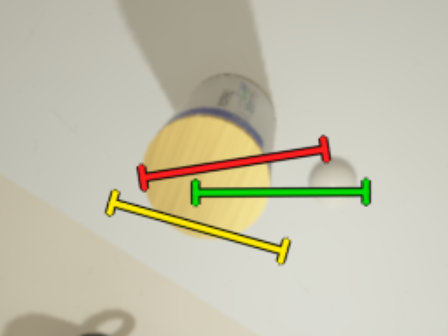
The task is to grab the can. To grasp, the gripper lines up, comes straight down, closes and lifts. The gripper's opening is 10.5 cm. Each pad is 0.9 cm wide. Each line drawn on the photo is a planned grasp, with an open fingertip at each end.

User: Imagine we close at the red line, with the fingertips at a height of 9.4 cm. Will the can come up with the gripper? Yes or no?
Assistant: Yes
